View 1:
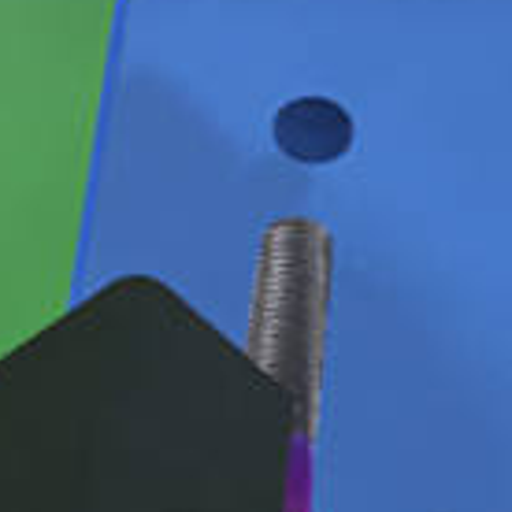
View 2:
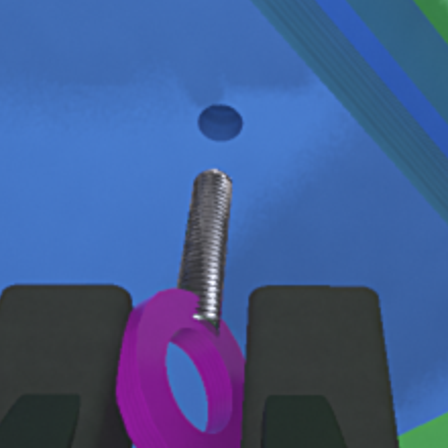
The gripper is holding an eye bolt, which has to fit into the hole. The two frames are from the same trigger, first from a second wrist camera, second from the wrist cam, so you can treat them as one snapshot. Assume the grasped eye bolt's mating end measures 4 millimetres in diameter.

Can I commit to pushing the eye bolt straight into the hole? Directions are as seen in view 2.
Yes. It's lined up and straight, so slide it straight in.
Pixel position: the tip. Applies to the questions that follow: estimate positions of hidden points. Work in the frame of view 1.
(297, 242)
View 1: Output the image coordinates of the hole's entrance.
(313, 130)
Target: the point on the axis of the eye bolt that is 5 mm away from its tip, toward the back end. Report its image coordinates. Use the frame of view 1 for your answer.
(289, 307)
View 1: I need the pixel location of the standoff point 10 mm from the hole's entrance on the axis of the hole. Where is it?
(299, 239)
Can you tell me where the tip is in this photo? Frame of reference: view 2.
(213, 183)
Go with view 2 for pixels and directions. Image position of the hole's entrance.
(220, 123)
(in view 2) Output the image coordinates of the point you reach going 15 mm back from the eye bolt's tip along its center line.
(197, 306)
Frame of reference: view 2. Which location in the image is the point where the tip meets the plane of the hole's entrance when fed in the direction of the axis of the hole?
(220, 122)
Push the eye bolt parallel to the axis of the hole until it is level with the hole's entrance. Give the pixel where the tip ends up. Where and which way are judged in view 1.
(312, 130)
